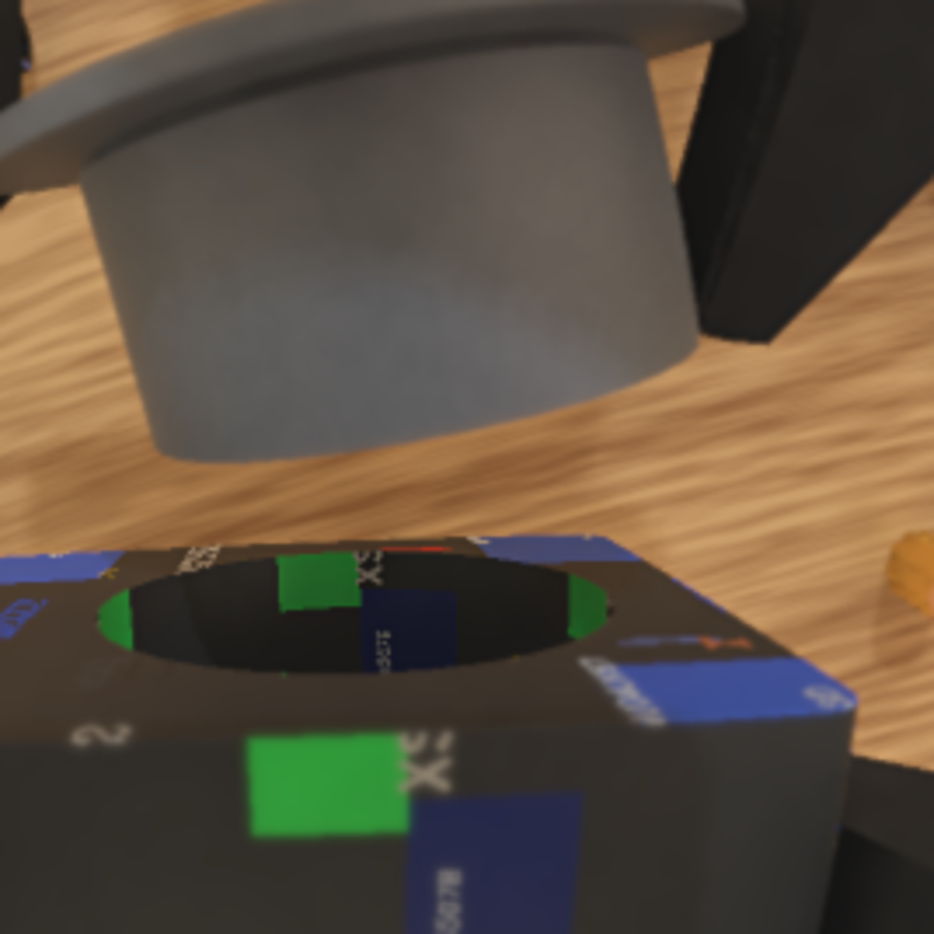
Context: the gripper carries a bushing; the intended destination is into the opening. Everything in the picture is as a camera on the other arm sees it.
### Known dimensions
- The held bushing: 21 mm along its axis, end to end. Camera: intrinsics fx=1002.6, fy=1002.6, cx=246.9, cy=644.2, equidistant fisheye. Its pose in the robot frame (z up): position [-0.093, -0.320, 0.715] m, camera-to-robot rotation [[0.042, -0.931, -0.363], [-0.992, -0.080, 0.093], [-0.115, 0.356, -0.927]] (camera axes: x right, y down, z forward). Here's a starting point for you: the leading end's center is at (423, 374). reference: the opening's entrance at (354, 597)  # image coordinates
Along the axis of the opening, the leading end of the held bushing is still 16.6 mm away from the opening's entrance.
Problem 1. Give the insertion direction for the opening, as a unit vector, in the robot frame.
[-0.99, -0.11, 0.09]
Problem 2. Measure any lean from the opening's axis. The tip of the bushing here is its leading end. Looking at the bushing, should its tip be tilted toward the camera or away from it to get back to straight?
toward
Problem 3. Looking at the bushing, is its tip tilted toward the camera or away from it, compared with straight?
away
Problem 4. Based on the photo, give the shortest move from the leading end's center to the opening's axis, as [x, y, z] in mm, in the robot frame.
[-1.2, 5.1, -6.8]
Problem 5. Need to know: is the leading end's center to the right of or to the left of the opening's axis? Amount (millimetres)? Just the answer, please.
right, 5.3 mm
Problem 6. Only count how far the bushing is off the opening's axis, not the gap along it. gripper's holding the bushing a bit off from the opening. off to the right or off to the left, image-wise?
to the right
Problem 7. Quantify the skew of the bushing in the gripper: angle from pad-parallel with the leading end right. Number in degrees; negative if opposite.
+21
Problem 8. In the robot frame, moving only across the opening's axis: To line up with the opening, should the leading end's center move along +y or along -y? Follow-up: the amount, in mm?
+y, 5.1 mm
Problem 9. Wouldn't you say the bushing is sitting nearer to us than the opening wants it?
Yes
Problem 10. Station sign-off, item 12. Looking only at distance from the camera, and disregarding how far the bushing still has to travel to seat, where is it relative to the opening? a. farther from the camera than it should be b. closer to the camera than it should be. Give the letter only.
b
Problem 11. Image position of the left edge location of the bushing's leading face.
(160, 432)
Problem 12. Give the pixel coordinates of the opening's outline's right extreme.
(607, 594)
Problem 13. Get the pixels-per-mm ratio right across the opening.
13.2
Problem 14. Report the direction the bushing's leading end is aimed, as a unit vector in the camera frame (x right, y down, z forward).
[0.25, 0.89, 0.38]
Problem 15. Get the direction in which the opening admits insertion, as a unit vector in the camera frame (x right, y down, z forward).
[0.05, 0.96, 0.26]
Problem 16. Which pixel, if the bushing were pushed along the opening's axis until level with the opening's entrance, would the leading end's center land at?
(428, 618)
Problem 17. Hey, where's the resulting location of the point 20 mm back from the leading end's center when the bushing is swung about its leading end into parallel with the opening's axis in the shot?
(406, 82)
